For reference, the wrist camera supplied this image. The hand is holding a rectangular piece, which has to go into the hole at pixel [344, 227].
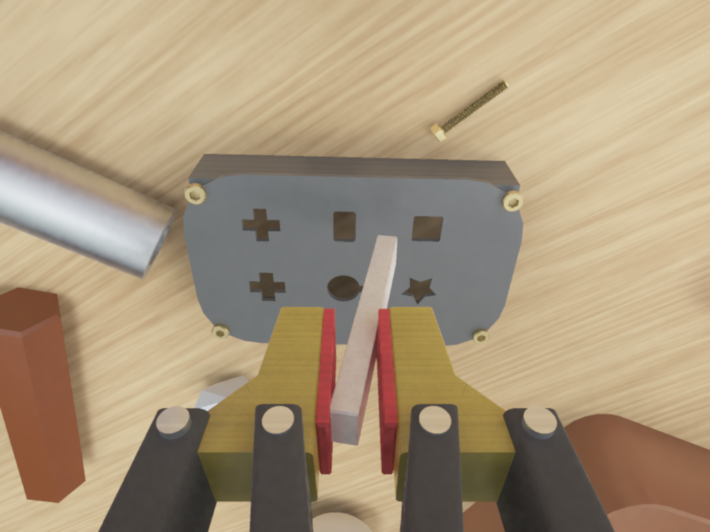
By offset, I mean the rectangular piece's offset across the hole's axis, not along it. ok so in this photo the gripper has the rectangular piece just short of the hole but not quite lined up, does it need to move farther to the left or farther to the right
farther to the left
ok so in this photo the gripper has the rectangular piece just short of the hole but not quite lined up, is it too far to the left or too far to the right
too far to the right
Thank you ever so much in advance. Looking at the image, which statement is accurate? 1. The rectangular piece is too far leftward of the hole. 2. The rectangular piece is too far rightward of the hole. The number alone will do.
2
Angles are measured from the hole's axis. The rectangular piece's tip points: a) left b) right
b
